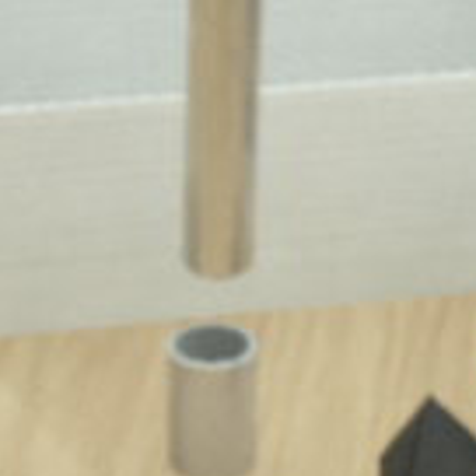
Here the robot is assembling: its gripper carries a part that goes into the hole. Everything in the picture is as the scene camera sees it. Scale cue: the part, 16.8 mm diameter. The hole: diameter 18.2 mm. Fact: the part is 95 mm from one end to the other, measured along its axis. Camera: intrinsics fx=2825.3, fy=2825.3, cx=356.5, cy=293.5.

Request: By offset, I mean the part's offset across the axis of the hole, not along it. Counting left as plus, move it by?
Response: 1.3 mm

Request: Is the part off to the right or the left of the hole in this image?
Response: The right

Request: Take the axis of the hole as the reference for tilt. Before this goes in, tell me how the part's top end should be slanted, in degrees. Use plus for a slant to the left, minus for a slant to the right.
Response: +1.9°

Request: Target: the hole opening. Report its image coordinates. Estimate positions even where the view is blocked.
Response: (212, 344)

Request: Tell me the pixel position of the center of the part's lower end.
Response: (217, 263)

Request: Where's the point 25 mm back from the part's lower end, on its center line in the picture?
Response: (220, 166)

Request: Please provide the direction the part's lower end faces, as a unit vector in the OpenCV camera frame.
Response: [-0.05, 0.87, 0.50]

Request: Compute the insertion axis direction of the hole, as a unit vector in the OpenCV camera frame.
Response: [-0.02, 0.88, 0.47]

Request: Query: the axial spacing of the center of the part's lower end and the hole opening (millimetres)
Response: 22.0

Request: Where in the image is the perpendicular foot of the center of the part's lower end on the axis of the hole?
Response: (211, 260)

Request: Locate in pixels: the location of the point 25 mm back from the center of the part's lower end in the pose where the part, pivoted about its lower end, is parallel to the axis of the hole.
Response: (216, 165)

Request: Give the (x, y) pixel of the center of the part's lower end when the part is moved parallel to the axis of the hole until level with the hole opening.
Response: (217, 347)
